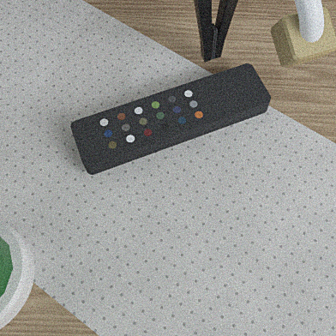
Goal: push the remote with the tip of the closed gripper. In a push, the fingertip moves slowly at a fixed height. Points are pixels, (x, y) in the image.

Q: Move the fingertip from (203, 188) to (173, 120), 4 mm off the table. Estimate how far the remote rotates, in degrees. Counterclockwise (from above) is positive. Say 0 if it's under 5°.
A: 0
